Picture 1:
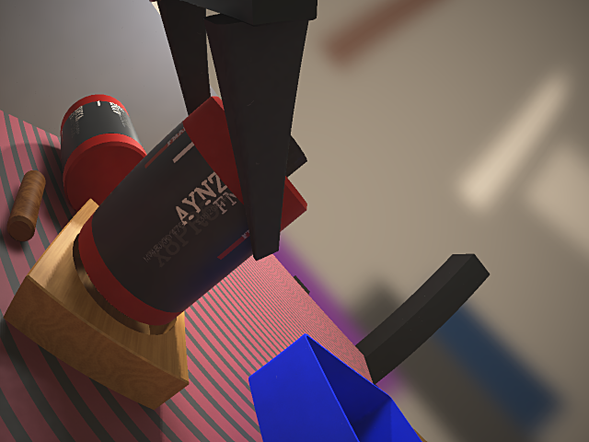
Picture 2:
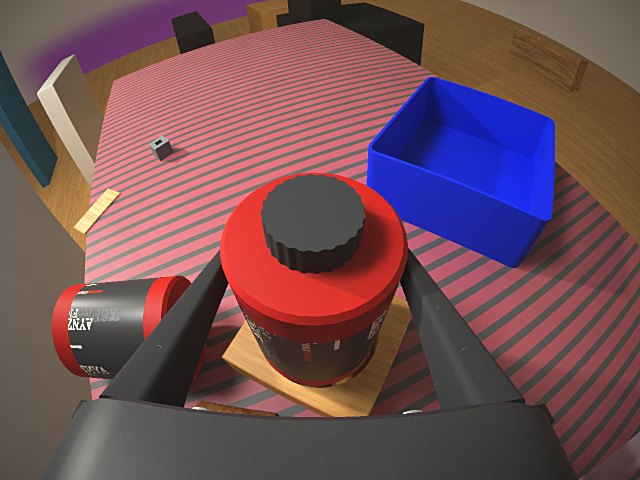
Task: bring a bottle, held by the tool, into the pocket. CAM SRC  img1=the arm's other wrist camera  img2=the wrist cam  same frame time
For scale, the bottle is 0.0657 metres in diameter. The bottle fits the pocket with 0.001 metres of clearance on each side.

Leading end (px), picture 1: (129, 270)
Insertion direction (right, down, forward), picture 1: [-0.74, 0.67, 0.01]
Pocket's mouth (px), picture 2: (319, 331)
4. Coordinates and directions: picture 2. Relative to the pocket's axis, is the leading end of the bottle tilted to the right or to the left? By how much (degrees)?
Left, 3°
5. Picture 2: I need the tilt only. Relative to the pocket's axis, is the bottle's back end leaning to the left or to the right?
Right
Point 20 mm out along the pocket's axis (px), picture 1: (151, 252)
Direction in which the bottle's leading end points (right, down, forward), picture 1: [-0.77, 0.63, 0.05]
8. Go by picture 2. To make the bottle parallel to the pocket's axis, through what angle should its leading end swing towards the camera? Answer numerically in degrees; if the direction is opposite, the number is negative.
1
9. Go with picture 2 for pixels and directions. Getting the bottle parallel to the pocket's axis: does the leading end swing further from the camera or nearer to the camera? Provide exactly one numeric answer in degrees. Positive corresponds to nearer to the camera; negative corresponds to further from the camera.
1
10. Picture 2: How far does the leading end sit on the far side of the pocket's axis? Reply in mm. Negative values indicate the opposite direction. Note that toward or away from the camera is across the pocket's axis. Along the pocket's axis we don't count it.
-0.4
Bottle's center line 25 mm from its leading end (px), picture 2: (315, 312)
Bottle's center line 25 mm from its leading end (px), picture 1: (161, 240)
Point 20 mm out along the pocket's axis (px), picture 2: (317, 316)
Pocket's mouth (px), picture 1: (127, 278)
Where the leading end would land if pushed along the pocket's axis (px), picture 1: (126, 274)
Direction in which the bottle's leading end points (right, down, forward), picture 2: [0.00, 0.60, 0.80]
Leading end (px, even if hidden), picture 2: (316, 330)
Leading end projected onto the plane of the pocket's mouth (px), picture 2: (316, 332)
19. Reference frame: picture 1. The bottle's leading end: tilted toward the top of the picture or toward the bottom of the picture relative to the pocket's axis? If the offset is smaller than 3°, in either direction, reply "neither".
neither
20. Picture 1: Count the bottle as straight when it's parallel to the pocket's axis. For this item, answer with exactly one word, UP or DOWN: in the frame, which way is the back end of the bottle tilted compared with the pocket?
DOWN
